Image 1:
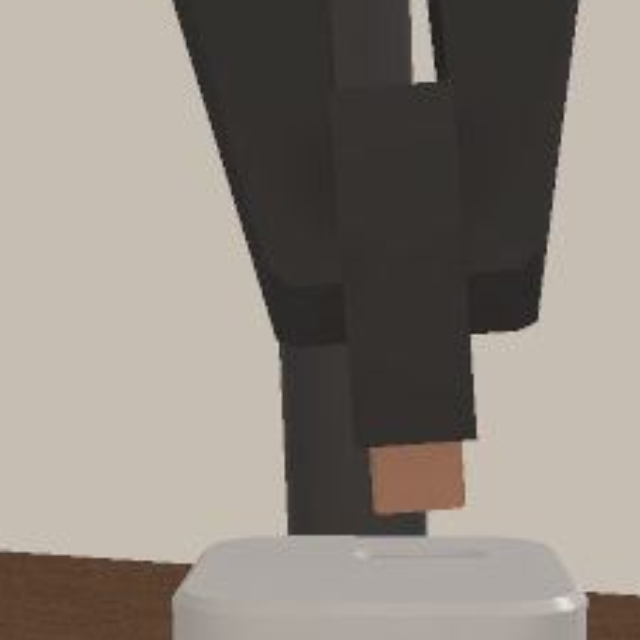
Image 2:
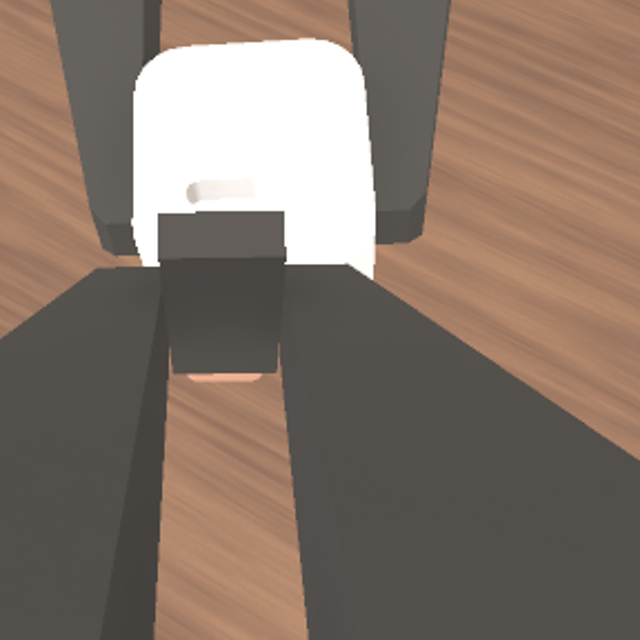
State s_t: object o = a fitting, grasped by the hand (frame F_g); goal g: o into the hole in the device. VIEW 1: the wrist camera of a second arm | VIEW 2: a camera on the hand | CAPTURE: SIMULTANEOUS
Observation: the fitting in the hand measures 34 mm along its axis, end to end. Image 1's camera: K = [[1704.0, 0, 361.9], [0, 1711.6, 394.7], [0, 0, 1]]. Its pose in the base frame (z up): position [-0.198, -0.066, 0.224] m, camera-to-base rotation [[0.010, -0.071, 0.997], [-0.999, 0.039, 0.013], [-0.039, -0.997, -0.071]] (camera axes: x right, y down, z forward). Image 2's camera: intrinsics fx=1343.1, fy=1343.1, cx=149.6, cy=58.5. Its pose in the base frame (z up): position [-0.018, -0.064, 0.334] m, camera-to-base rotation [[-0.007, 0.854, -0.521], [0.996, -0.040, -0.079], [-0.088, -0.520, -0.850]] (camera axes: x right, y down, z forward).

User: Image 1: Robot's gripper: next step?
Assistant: Swing the fitting's rear end 4° right, pivoting on its leading end. Shift the fitting 20.0 mm toward the camera. Then slide it straight in.
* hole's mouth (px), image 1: (420, 553)
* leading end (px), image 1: (420, 509)
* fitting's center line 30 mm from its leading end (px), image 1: (393, 136)
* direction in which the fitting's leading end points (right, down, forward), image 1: [0.07, 1.00, 0.06]
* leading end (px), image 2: (224, 371)
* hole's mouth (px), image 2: (225, 190)
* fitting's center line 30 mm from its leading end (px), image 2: (222, 253)
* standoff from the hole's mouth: 0.4 mm
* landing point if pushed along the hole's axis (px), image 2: (225, 373)
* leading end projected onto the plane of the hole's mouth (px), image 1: (420, 514)
